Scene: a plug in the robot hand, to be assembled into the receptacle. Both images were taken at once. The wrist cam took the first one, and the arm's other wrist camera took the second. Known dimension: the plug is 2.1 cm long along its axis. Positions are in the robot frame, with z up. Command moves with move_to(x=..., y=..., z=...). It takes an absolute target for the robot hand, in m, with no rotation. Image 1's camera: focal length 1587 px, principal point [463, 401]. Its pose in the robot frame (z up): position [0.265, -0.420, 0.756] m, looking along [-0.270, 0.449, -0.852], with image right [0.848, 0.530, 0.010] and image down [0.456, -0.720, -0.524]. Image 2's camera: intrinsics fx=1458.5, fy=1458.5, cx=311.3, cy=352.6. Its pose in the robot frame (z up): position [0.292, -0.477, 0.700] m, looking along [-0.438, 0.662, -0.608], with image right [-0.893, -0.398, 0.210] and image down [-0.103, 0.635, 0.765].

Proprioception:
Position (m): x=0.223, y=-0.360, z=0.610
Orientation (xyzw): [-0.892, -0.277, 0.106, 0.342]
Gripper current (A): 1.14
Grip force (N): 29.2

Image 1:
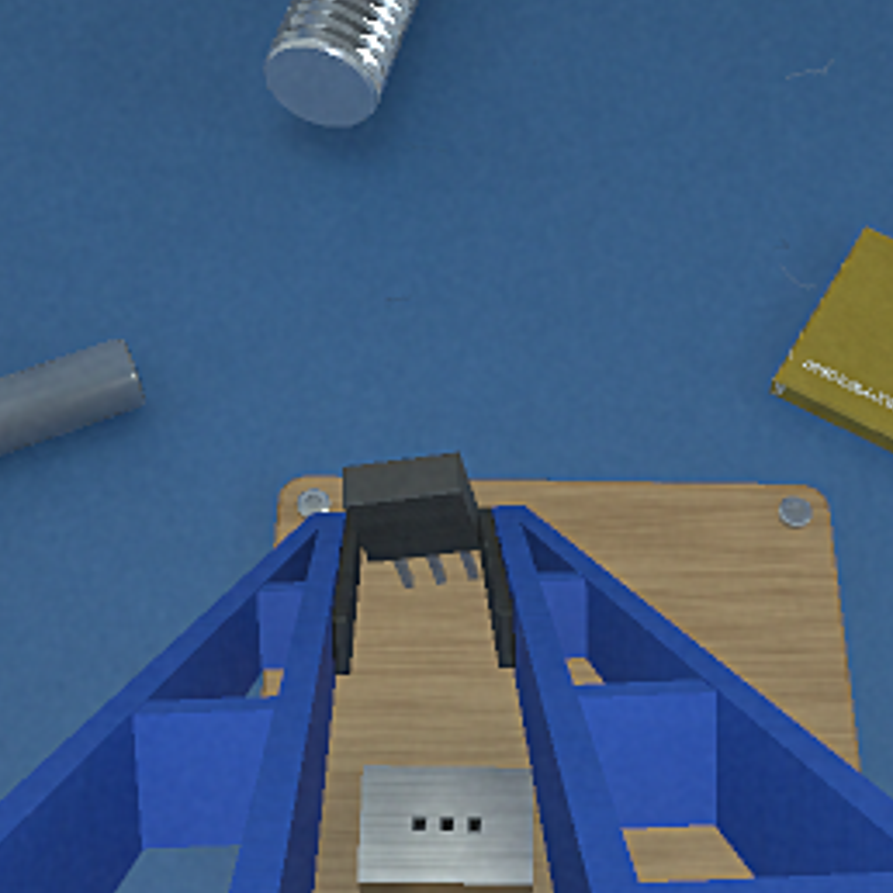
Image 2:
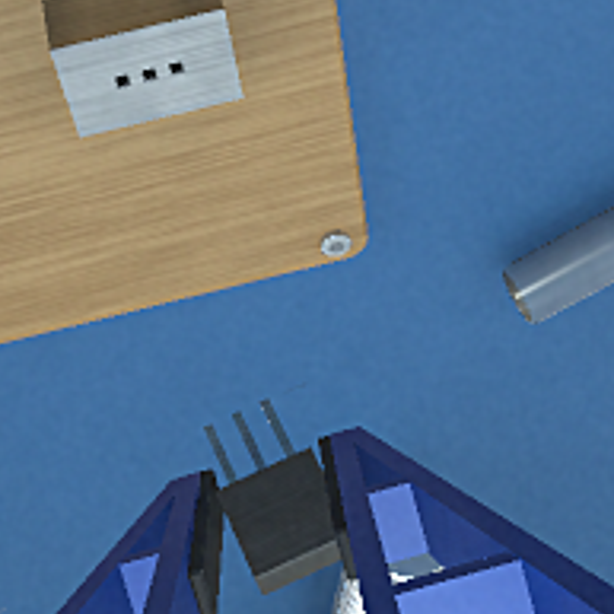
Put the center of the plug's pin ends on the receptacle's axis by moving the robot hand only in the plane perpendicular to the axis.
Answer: move_to(x=0.230, y=-0.370, z=0.610)
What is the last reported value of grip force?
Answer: 29.2 N
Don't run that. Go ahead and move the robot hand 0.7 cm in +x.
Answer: move_to(x=0.230, y=-0.360, z=0.610)
